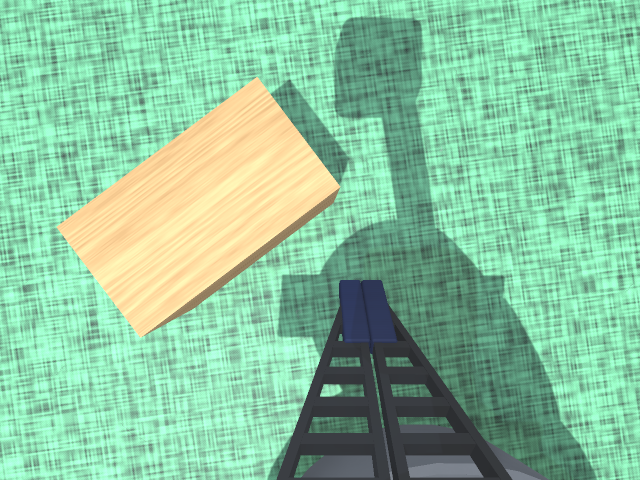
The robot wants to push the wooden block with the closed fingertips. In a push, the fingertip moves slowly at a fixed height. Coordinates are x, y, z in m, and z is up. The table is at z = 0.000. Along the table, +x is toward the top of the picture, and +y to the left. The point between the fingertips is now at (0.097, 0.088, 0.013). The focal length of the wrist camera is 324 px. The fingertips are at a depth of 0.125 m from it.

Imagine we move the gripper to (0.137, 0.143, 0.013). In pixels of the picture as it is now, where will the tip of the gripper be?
(217, 181)

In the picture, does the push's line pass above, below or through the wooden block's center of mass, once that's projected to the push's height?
Above it

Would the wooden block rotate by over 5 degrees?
Yes.

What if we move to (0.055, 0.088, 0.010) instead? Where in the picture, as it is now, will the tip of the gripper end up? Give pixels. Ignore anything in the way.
(359, 391)

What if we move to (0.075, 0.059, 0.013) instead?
(436, 342)

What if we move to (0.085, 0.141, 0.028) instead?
(208, 328)

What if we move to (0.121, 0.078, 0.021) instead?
(391, 221)

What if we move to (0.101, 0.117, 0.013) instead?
(284, 275)
